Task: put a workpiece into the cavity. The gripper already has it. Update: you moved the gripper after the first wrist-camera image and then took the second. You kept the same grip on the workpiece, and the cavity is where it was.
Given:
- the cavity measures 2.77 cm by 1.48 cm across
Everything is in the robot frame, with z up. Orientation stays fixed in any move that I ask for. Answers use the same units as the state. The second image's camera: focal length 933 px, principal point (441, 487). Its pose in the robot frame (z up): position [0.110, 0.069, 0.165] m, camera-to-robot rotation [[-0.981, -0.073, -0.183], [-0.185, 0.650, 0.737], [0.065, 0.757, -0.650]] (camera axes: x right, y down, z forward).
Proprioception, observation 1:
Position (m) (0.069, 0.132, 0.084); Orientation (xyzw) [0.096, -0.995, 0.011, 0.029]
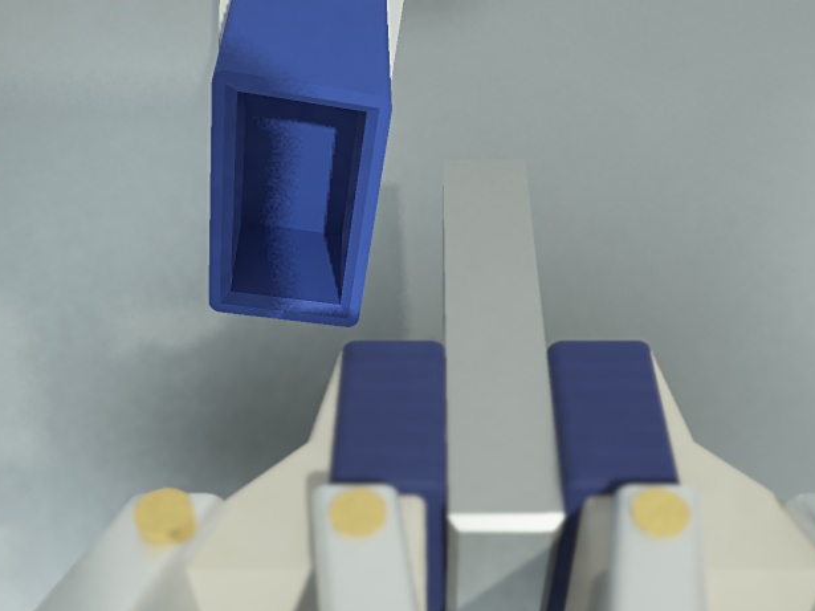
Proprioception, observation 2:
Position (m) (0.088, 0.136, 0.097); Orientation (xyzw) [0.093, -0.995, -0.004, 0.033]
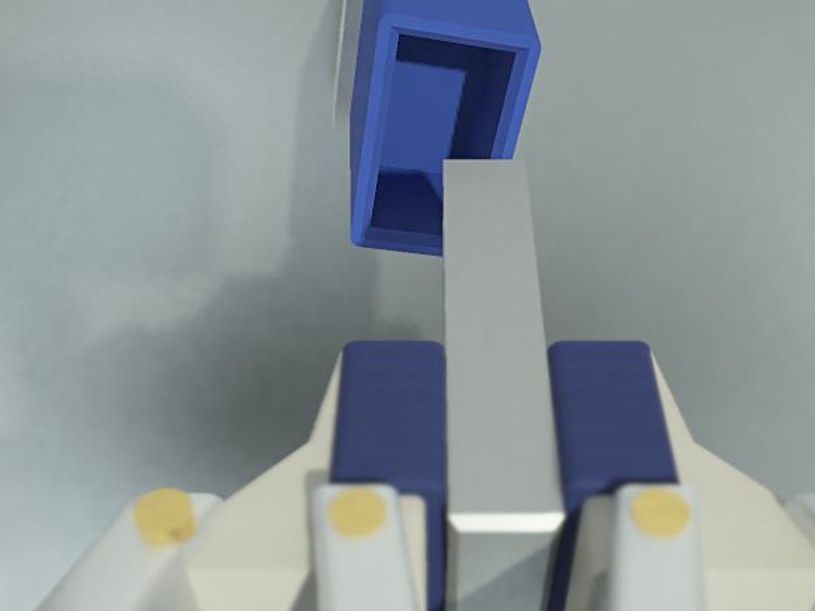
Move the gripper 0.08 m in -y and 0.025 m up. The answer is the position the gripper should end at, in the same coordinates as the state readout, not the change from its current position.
(0.088, 0.056, 0.122)
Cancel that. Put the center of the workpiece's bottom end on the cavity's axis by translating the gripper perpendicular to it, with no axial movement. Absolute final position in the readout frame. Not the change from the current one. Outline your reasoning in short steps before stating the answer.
Now at (0.088, 0.136, 0.097)
Move by (0.005, -0.002, 0.000)
x: 0.088 + 0.005 = 0.093
y: 0.136 - 0.002 = 0.134
z: 0.097 + 0.000 = 0.097
Answer: (0.093, 0.134, 0.097)
